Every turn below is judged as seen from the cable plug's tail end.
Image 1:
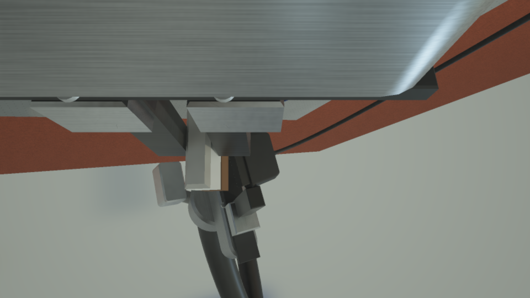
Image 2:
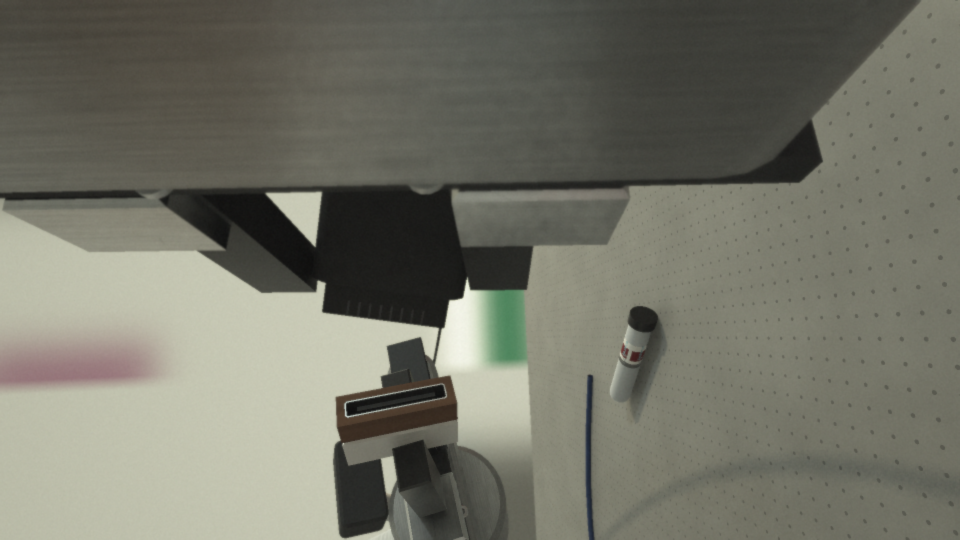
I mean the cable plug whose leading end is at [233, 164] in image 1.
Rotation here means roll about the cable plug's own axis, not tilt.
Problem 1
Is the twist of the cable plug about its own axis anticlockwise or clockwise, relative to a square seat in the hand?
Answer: Anticlockwise
